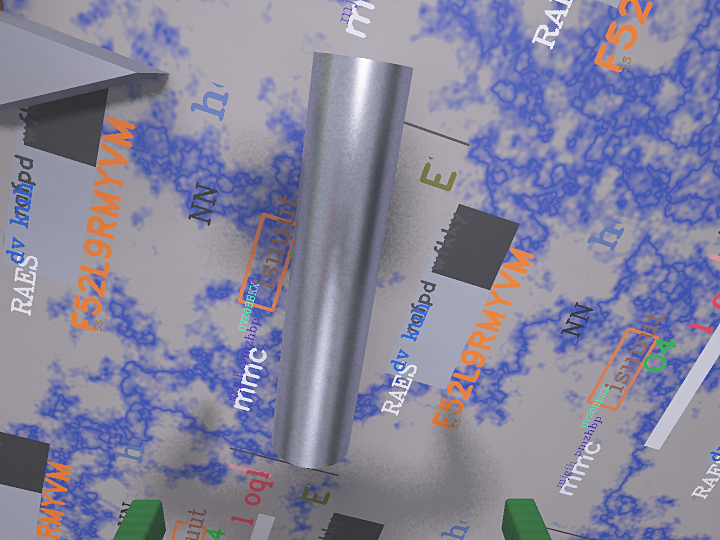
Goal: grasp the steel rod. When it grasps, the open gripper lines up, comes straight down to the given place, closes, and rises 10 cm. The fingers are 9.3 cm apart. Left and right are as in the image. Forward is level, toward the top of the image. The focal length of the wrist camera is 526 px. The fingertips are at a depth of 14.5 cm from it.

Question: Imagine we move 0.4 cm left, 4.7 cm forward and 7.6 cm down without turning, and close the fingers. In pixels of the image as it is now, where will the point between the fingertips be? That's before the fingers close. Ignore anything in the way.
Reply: (326, 262)

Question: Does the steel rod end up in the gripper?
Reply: Yes

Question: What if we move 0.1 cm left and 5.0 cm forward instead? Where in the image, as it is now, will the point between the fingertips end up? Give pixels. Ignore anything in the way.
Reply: (327, 353)

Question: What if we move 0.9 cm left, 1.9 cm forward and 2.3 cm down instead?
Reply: (306, 406)
